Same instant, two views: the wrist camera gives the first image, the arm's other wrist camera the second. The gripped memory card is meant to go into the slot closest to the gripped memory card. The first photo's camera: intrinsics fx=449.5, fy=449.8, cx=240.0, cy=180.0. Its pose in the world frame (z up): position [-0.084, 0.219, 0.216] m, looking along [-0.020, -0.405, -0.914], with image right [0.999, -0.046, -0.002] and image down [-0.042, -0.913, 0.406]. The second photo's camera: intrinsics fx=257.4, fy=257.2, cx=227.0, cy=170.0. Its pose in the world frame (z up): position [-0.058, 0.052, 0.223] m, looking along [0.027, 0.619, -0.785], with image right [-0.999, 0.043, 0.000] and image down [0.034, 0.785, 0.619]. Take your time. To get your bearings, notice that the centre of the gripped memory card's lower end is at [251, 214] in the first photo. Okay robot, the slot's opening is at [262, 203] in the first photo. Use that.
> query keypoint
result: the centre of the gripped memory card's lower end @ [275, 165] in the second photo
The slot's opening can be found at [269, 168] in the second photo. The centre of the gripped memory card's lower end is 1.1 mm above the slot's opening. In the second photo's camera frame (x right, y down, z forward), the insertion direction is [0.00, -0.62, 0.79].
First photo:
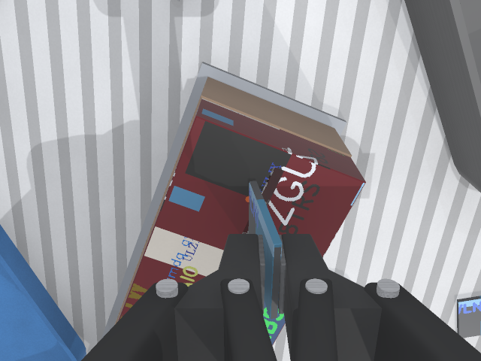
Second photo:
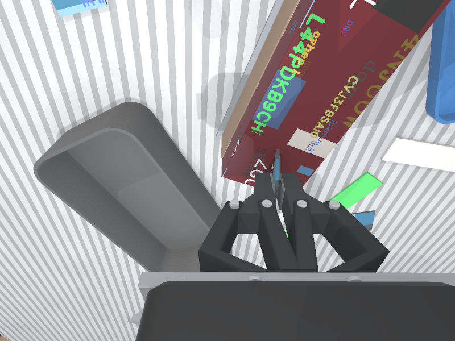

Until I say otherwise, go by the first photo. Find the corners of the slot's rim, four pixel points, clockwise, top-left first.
[273, 166], [284, 170], [251, 238], [241, 234]
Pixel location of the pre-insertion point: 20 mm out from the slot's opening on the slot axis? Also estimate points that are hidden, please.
[265, 237]
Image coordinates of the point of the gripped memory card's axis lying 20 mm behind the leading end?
[265, 254]
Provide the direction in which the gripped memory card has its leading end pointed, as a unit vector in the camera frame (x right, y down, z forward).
[-0.16, -0.47, 0.87]
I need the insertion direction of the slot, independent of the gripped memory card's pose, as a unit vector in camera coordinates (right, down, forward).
[0.00, -0.41, 0.91]
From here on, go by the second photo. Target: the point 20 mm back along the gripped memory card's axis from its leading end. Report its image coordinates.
[275, 184]
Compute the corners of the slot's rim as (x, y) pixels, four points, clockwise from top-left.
[277, 152], [282, 154], [263, 183], [258, 181]
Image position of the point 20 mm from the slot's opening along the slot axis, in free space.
[274, 189]
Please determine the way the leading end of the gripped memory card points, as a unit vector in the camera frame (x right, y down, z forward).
[0.16, -0.55, 0.82]
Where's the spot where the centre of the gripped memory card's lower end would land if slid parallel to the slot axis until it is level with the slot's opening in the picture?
[275, 164]
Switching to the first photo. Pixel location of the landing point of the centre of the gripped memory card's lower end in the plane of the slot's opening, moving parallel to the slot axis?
[251, 213]
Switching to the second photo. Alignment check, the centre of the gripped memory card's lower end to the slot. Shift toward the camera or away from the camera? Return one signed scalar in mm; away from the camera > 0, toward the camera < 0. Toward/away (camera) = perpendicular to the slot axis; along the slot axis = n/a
2.2
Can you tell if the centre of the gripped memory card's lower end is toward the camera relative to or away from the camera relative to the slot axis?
toward
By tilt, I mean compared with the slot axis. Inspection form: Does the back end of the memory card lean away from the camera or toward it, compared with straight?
The back end leans 7° toward the camera.
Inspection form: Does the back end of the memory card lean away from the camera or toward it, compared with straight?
The back end leans 7° toward the camera.
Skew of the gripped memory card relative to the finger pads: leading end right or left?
right
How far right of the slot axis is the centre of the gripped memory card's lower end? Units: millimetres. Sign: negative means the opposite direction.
3.9
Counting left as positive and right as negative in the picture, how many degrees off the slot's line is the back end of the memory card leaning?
8°
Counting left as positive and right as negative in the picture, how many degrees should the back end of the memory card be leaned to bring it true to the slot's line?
-8°
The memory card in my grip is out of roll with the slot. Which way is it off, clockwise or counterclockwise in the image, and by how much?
Counterclockwise, by 22°.
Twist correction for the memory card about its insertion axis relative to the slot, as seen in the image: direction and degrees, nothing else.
clockwise 22°
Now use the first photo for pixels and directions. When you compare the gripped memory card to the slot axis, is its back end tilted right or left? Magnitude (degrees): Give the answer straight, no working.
9° right
